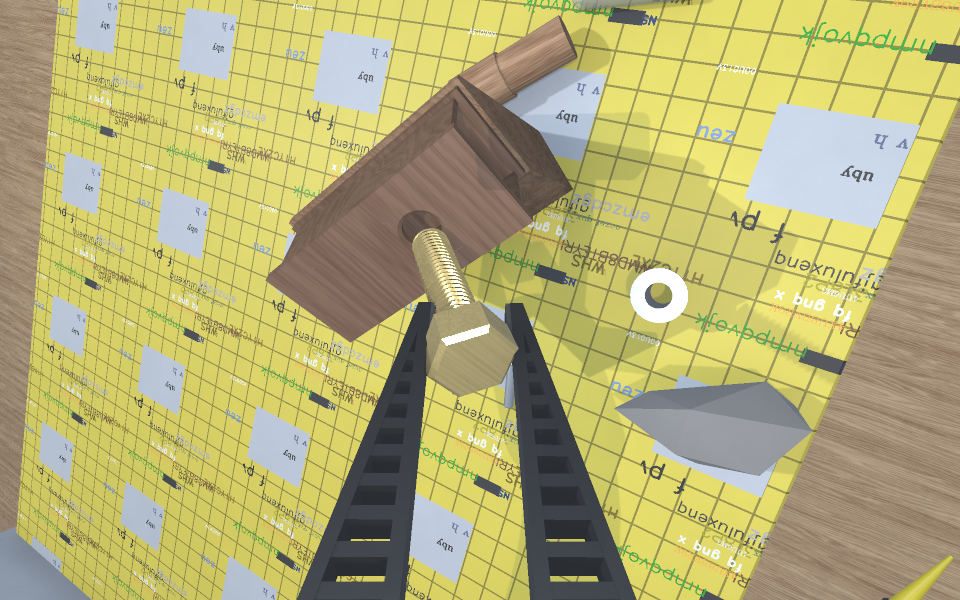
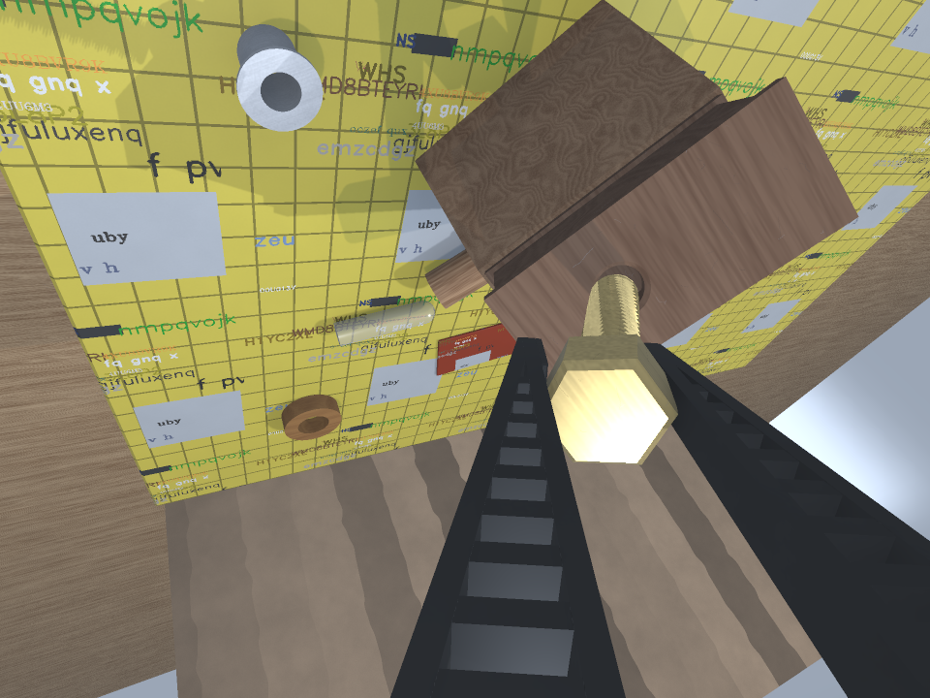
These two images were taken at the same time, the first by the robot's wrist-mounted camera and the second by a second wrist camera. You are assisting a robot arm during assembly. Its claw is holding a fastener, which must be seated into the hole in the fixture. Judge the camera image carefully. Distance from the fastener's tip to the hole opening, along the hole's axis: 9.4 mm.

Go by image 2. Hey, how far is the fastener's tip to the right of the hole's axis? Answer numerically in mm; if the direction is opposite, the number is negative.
-4
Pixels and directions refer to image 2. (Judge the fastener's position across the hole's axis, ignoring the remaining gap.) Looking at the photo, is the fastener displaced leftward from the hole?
Yes
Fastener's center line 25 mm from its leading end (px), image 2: [611, 323]
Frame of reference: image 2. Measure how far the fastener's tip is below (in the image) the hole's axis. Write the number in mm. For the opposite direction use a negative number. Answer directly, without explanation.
0
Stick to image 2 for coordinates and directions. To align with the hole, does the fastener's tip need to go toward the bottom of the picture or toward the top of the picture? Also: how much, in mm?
0 mm
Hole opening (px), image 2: [620, 290]
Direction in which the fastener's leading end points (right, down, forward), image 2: [0.28, -0.41, 0.87]
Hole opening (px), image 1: [421, 231]
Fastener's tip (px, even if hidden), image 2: [614, 296]
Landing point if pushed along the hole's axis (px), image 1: [431, 231]
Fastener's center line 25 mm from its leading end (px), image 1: [441, 275]
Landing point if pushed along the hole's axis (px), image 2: [608, 289]
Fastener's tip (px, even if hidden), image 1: [430, 244]
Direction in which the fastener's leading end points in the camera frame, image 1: [-0.25, -0.56, 0.79]
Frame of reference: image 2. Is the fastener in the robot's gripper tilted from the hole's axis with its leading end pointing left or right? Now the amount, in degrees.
Right, 14°
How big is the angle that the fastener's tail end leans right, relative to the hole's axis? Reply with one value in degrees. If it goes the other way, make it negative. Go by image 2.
-14
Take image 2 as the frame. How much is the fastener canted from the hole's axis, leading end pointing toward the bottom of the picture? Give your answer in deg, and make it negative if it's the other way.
-5
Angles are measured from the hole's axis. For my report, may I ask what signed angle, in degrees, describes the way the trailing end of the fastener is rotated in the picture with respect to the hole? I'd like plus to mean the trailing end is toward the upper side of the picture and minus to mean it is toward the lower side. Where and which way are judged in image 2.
-5°
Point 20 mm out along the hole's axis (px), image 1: [417, 258]
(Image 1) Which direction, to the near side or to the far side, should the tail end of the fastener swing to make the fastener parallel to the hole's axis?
Far side
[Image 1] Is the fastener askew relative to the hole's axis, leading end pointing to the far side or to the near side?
Far side
